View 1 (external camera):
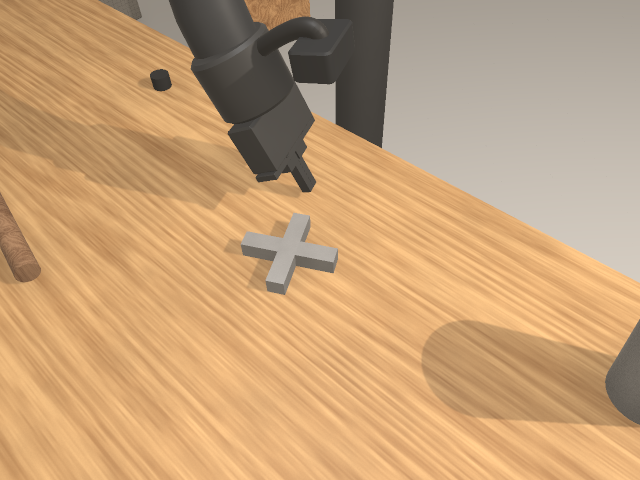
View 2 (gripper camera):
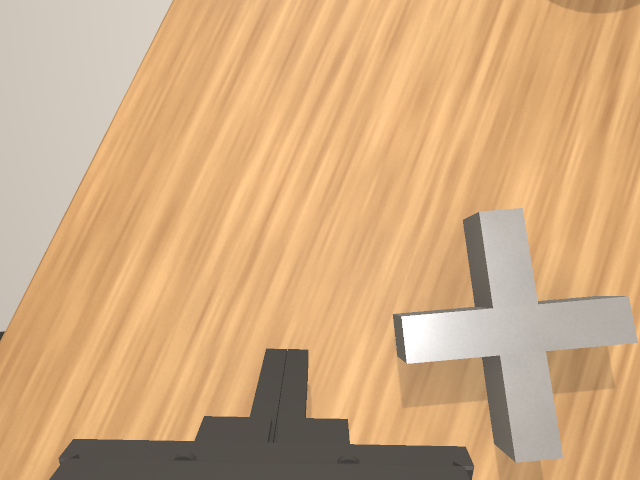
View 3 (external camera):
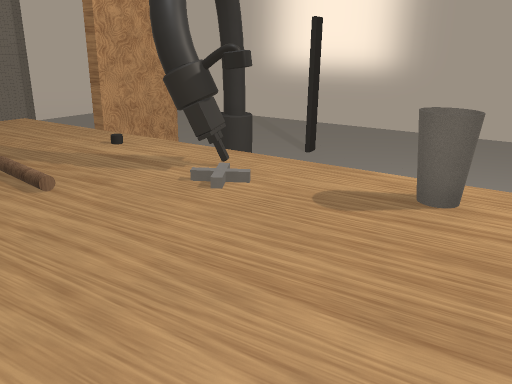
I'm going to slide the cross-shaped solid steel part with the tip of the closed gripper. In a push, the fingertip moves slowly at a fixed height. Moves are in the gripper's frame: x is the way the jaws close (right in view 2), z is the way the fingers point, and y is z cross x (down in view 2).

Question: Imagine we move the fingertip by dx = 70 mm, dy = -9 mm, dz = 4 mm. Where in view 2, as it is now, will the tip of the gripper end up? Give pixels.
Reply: [490, 332]

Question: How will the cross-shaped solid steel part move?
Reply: It slides along with almost no turn.
